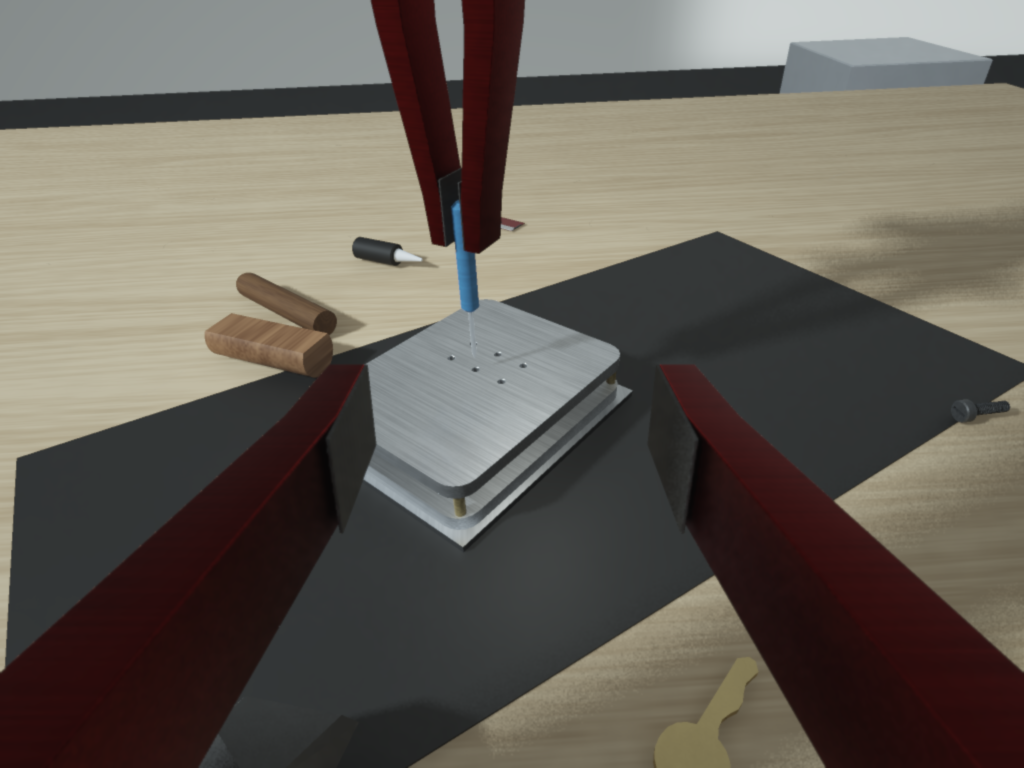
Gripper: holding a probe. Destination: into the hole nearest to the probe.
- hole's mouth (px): [475, 369]
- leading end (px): [474, 357]
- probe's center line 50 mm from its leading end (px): [466, 265]
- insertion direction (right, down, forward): [0.03, 0.80, 0.59]
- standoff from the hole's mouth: 0.71 cm
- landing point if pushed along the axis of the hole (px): [475, 369]

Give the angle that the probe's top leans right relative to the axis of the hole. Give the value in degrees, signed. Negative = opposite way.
-0.2

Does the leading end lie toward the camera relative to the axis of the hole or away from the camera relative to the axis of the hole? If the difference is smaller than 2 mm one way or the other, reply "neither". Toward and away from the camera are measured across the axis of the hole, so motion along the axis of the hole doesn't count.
neither
